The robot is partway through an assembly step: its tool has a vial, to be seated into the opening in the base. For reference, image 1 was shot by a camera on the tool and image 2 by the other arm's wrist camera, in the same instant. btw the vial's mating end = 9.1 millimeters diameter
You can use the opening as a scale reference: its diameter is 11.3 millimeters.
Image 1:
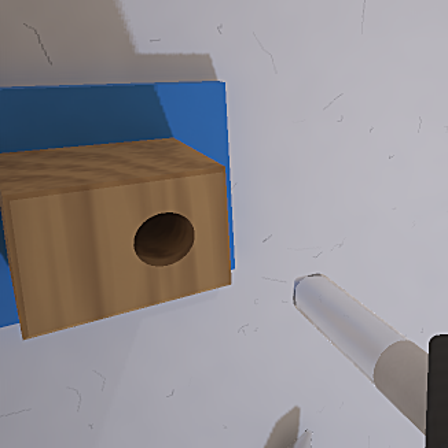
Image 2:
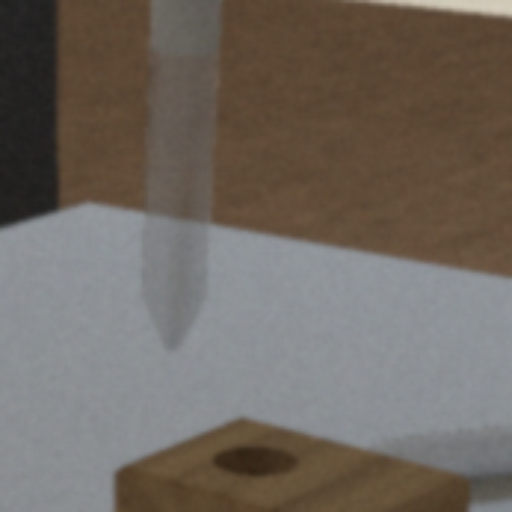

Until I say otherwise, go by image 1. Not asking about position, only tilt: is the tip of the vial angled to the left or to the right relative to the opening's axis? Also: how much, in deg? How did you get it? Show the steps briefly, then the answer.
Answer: Tip at [298, 281]
50 mm back along its center line: [421, 387]
If it were straight, that would be at [440, 391]
The difference has a component of 20.7 px to the left
At about 5.63 px/mm, that's 20.7 / 5.63 = 3.7 mm
Its tail end leans asin(3.7 / 50) = 4° that way, so its tip points to the right
Answer: right, 4 degrees
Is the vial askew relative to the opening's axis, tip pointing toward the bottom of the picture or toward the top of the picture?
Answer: down
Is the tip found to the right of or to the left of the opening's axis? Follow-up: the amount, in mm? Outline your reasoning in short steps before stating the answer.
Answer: Tip at [298, 281], opening at [165, 239]
Gap along the axis ≈ 7.2 mm
Pushed straight in, it lands at [285, 270]
Its miss has a component of 117.0 px to the right
Scale that way ≈ 4.76 px/mm
Offset = 117.0 / 4.76 = 24.6 mm
Answer: right, 24.6 mm
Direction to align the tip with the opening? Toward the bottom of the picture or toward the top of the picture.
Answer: up
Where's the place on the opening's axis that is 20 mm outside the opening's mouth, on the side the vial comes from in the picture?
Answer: [196, 273]
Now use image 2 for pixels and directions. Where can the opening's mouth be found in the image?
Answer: [255, 461]
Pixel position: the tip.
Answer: [171, 347]
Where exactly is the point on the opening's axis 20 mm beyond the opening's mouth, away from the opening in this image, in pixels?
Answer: [259, 314]
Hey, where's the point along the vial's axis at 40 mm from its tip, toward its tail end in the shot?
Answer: [183, 70]
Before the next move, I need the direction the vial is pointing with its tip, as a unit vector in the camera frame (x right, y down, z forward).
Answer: [-0.04, 0.91, 0.41]
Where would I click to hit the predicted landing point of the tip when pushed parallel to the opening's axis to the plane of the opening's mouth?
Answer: [171, 396]
